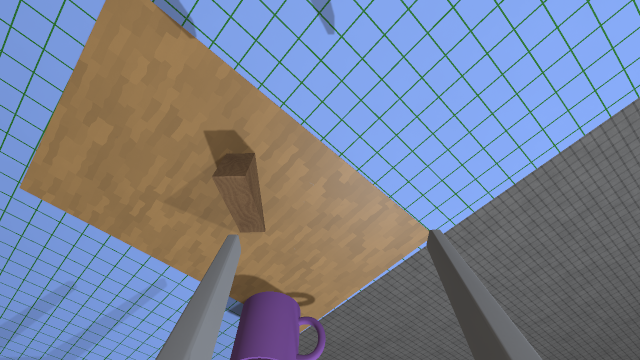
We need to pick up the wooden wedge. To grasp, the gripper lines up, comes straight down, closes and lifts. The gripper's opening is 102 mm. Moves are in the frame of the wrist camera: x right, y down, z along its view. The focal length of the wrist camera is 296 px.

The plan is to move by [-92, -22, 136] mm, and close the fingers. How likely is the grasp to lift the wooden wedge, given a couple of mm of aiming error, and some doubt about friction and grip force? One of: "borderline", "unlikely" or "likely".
likely

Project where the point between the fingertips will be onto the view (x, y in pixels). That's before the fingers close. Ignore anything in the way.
[235, 190]

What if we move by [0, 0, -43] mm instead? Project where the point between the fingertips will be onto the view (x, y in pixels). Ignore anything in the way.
[339, 261]

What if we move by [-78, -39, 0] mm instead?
[190, 167]

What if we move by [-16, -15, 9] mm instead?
[304, 210]

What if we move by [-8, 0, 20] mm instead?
[319, 233]

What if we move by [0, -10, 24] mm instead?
[332, 216]

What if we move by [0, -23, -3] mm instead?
[334, 196]

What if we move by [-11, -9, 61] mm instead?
[314, 211]

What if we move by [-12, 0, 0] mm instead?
[311, 239]
